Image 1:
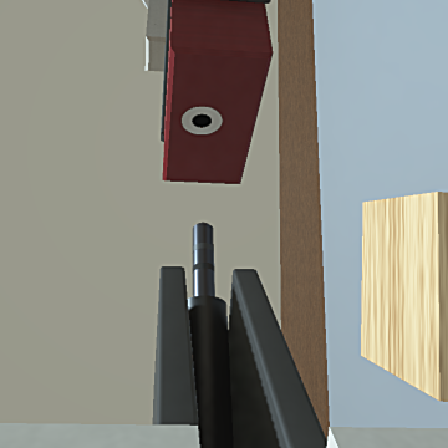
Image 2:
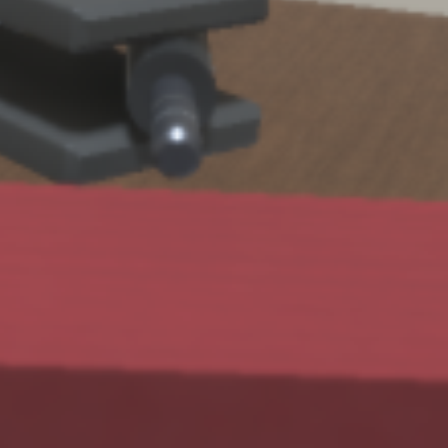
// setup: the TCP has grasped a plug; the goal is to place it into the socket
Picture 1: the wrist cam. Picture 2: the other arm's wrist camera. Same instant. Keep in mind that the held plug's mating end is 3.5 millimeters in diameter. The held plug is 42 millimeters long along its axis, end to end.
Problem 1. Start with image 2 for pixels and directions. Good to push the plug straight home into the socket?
Yes. It's lined up and straight, so slide it straight in.
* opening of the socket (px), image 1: [201, 120]
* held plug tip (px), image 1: [202, 226]
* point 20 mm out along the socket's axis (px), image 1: [203, 203]
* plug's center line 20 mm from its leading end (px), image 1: [204, 345]
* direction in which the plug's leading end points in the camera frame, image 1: [-0.01, -0.76, 0.65]
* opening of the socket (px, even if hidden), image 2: [192, 313]
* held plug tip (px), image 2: [177, 157]
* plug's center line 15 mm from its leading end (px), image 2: [171, 91]
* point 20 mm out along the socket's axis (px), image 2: [179, 183]
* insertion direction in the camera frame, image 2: [0.06, 0.18, -0.98]
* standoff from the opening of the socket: 24.6 mm
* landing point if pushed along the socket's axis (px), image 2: [192, 311]
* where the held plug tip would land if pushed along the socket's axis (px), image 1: [201, 120]
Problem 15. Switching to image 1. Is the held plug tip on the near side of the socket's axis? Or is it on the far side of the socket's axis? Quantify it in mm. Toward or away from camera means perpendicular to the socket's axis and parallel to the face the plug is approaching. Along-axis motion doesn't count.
0.0 mm
